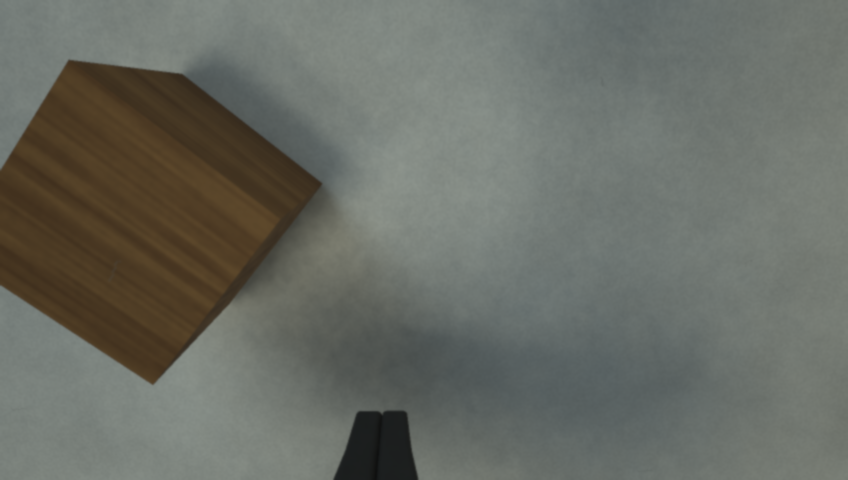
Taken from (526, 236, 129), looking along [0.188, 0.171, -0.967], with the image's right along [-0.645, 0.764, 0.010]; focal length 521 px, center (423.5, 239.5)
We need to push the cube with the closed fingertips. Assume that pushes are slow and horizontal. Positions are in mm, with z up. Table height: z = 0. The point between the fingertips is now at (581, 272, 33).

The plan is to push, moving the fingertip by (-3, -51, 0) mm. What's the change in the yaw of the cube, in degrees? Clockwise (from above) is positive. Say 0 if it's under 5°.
0
